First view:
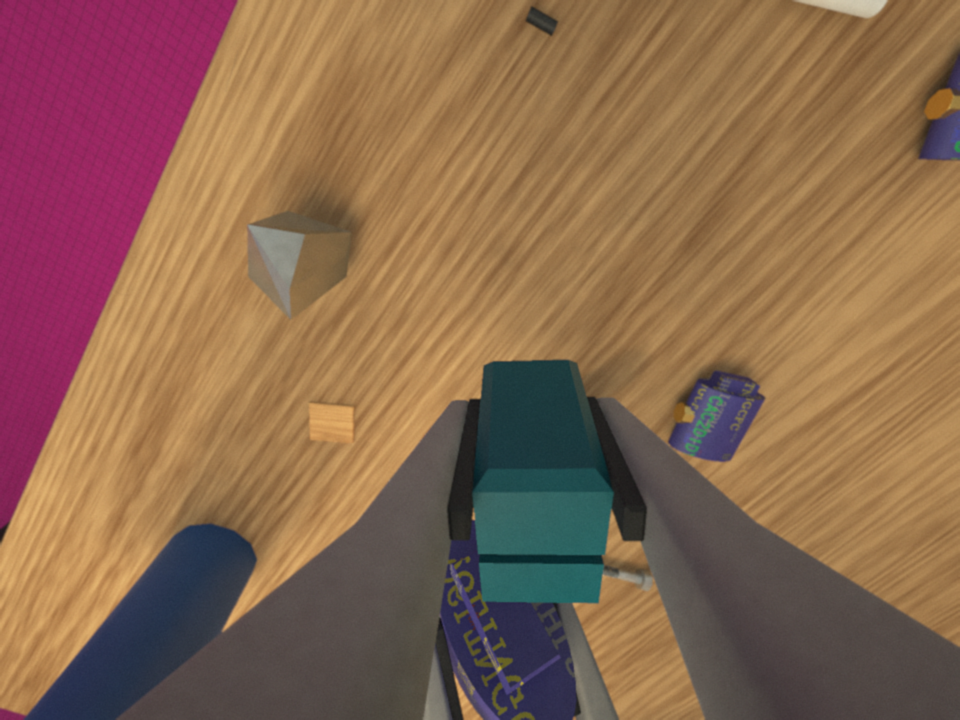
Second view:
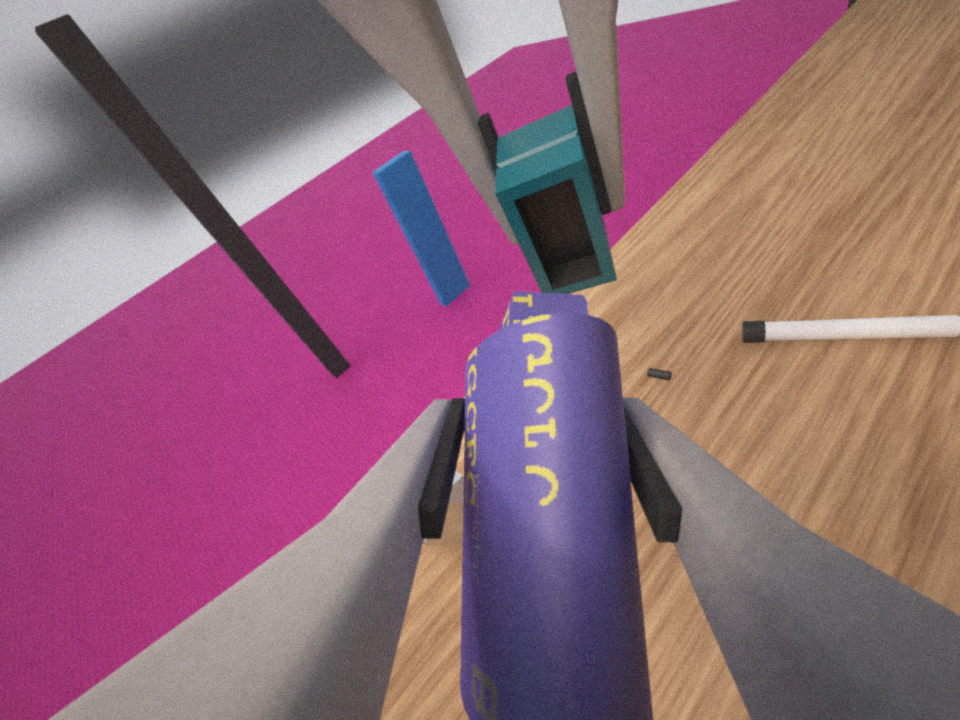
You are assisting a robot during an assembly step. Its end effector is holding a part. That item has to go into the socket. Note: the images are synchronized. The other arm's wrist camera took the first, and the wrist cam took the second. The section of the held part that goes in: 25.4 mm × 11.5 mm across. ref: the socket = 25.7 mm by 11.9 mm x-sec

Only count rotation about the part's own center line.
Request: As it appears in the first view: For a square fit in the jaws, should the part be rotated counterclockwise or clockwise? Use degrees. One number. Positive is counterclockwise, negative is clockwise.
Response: -10
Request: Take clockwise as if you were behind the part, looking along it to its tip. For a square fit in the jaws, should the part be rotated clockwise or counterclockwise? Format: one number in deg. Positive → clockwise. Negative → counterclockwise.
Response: -10
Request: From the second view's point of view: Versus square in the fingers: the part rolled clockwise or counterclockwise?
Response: Clockwise
